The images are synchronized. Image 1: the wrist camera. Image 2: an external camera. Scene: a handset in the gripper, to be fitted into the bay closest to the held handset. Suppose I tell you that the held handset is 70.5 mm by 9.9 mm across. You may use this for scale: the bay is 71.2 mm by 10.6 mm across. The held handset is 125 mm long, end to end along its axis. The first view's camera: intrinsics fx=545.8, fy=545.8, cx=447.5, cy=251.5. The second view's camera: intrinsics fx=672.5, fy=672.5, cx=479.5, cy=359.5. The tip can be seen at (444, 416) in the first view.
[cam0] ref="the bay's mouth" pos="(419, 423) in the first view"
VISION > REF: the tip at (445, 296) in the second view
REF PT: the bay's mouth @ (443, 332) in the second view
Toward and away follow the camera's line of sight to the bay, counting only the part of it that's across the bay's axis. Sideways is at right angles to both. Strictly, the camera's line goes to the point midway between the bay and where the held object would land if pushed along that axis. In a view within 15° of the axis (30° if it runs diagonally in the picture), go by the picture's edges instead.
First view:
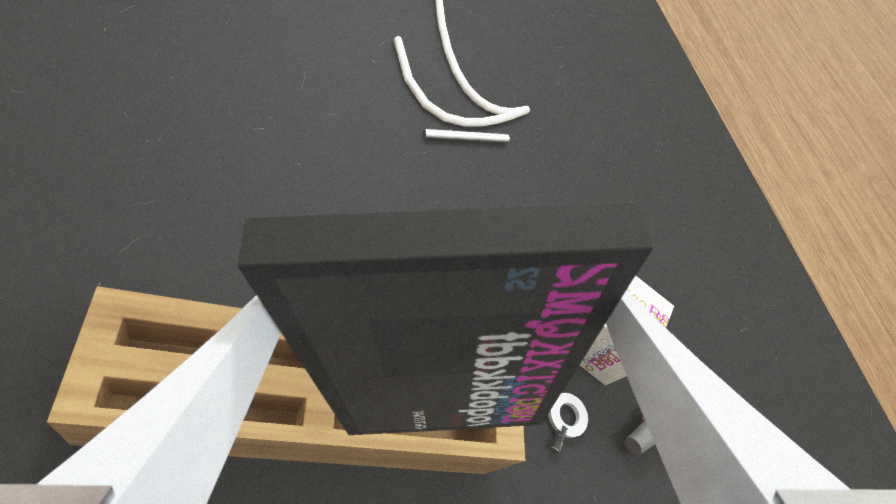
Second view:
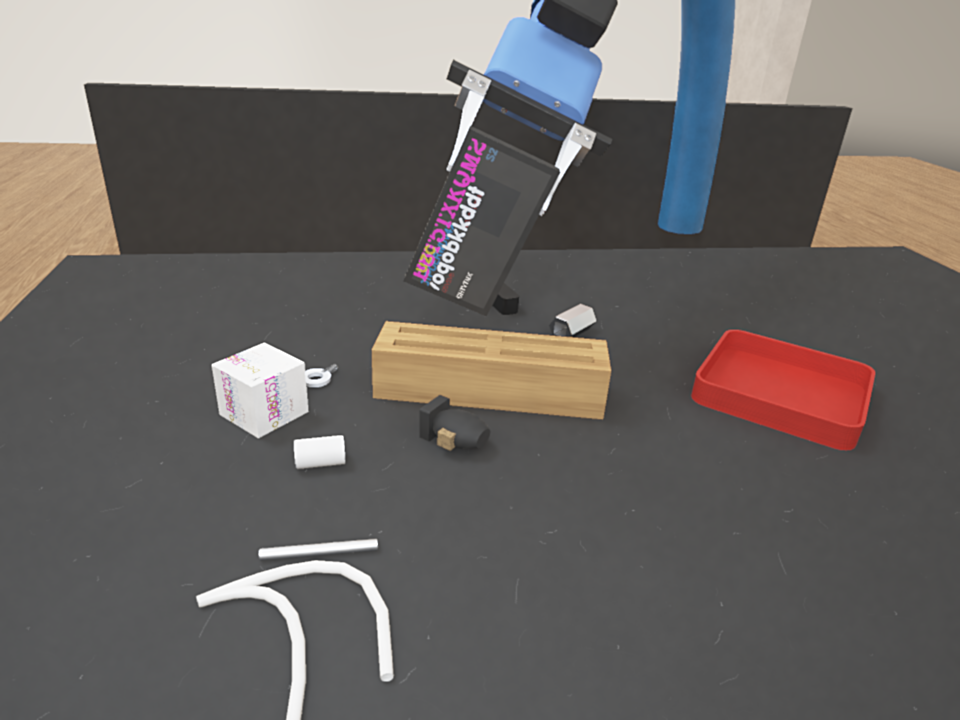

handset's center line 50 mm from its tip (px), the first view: (445, 372)
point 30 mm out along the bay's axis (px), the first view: (446, 406)
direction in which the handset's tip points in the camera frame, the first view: [-0.01, 0.51, 0.86]
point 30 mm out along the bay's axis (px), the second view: (444, 298)
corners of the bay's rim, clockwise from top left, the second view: (400, 326), (488, 333), (487, 339), (398, 332)
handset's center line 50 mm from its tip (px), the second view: (471, 241)
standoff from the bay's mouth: 0.0302 m
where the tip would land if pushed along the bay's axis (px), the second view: (444, 330)
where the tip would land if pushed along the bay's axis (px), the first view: (418, 432)
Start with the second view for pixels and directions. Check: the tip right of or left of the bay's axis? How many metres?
right, 0.0011 m
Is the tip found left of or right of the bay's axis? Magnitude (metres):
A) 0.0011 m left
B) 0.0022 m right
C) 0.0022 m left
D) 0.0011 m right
D
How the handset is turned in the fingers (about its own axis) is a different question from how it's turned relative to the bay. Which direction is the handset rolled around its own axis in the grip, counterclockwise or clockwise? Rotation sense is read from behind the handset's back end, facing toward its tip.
counterclockwise
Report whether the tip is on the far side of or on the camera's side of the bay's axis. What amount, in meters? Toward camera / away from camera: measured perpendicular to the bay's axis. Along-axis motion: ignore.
far side, 0.0038 m
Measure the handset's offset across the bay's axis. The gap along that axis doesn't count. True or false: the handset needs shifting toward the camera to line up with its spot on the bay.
True
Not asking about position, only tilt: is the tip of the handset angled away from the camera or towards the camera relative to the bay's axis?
away
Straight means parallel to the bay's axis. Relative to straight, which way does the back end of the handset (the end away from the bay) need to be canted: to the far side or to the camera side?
Far side
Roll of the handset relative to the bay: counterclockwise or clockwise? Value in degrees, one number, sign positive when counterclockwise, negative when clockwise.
3
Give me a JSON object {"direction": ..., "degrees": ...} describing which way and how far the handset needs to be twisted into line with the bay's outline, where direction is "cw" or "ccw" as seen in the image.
{"direction": "cw", "degrees": 3}
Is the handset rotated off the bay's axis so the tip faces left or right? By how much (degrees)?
left, 21 degrees
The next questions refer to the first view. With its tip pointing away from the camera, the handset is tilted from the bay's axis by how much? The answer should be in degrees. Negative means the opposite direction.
18
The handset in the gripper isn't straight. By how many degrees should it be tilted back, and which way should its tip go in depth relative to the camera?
18°, tip toward the camera
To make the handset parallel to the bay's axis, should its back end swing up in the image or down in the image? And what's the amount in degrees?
down, 13 degrees
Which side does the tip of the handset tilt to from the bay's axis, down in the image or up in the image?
down
